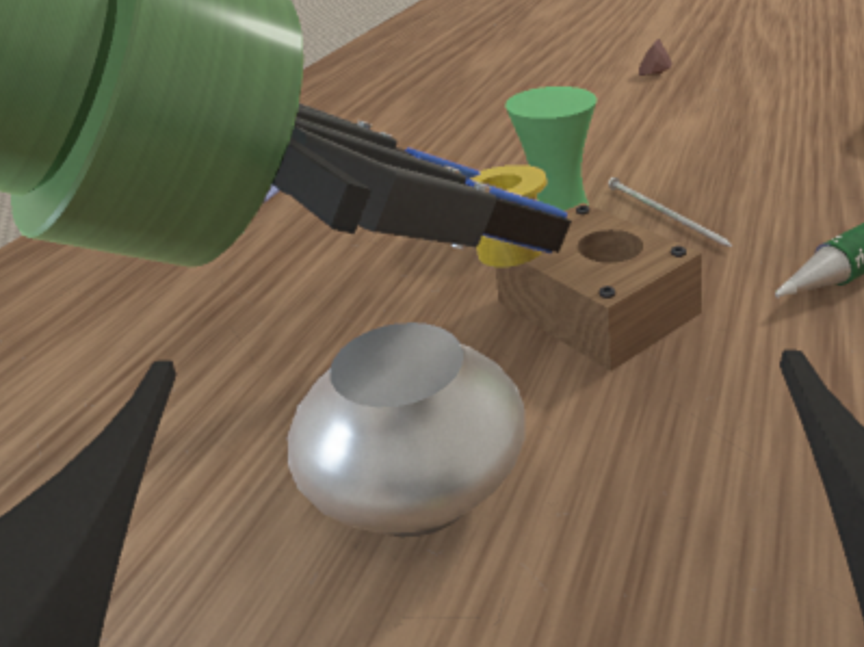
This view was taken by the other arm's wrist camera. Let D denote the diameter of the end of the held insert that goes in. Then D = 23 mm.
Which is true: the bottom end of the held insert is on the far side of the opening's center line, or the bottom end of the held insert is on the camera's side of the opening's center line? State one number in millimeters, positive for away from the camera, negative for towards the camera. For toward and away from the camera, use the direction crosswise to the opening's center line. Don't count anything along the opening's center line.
-16.6

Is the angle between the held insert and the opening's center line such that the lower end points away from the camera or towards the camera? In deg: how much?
4 degrees towards

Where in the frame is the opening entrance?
(610, 245)

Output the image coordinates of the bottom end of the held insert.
(511, 250)

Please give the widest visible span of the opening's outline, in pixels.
66

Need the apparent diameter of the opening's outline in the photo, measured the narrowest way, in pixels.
33

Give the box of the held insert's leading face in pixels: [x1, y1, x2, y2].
[478, 235, 545, 267]

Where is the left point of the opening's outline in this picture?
(577, 247)

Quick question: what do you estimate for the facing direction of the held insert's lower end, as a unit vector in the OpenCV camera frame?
[0.19, 0.94, 0.29]

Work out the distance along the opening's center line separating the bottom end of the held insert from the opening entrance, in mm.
9.7

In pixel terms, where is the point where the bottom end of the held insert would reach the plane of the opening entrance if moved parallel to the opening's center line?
(514, 275)
